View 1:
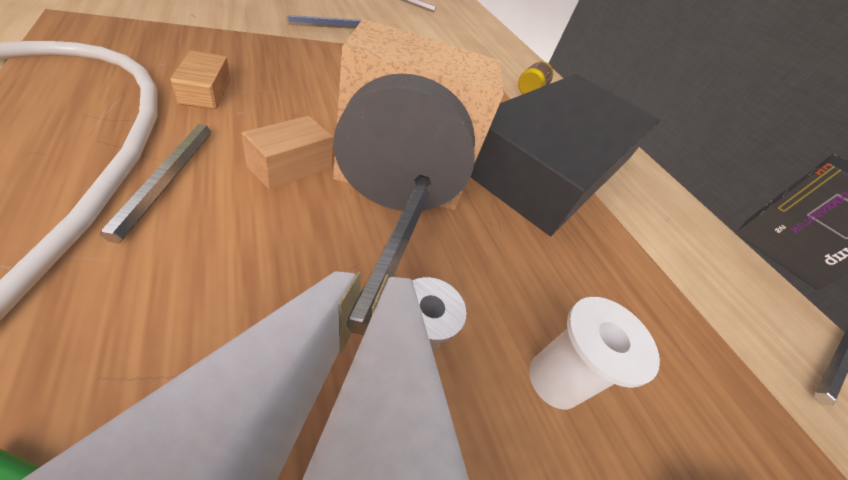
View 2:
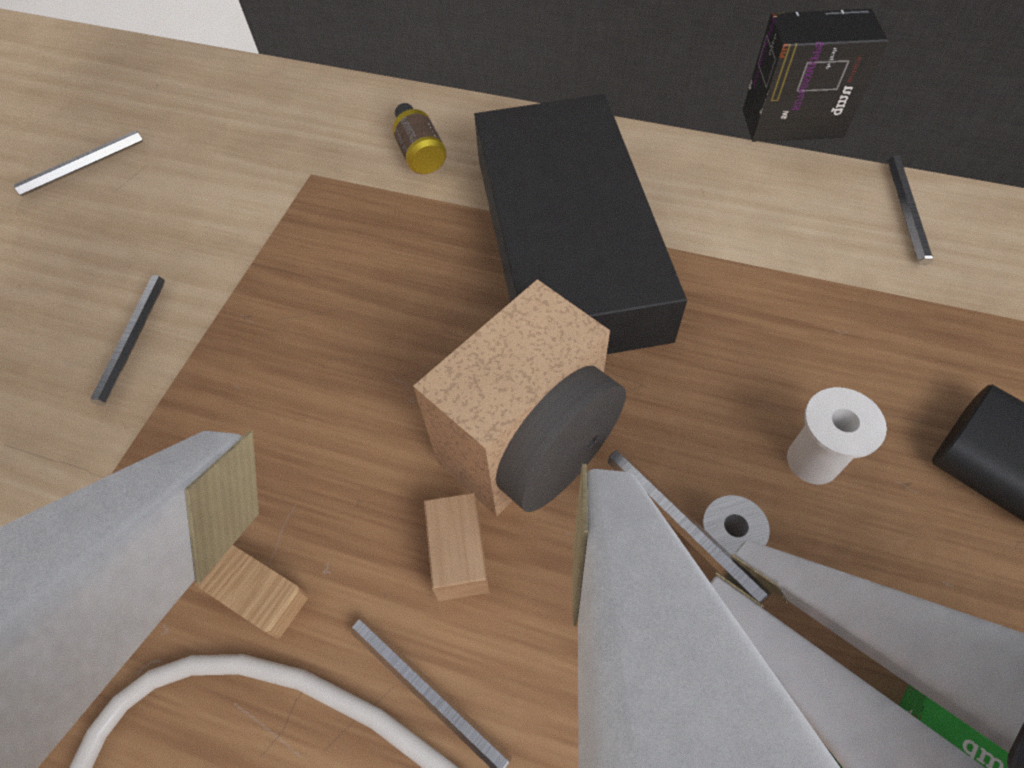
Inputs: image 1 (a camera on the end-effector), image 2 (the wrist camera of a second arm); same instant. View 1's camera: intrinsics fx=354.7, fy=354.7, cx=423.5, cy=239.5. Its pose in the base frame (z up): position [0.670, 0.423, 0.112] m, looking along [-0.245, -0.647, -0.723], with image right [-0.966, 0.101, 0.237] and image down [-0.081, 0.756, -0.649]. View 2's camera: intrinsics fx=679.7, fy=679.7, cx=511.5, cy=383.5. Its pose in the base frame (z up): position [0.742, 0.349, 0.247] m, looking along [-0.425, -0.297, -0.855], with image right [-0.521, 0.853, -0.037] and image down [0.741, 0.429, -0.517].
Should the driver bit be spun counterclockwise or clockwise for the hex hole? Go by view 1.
Clockwise
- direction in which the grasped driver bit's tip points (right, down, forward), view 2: [-0.60, -0.60, 0.54]
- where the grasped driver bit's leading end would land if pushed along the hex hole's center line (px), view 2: (593, 439)

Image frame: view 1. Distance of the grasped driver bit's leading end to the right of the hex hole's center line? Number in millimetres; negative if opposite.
0.2
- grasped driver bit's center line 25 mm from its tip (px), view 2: (663, 503)
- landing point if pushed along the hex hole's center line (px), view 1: (424, 177)

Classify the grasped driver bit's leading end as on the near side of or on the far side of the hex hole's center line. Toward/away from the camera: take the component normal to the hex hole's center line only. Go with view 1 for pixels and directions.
near side

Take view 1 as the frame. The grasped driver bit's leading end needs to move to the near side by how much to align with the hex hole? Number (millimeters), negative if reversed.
-2.7
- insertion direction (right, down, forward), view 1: [0.11, -0.72, 0.68]

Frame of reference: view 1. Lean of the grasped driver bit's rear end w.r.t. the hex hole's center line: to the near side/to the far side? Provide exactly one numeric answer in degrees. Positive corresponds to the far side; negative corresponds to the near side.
-8

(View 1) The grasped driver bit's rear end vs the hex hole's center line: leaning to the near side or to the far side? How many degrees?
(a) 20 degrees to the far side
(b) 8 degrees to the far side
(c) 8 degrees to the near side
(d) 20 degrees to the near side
c
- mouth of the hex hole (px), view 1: (422, 182)

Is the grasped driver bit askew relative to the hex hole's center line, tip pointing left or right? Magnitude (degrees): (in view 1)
right, 8 degrees

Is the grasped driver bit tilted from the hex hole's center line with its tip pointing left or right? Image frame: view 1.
right
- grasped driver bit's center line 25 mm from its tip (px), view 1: (404, 227)
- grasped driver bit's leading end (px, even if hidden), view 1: (421, 192)

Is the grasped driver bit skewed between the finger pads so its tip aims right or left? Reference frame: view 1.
right
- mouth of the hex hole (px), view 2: (592, 442)
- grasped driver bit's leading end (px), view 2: (613, 455)
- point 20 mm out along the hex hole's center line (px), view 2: (635, 476)
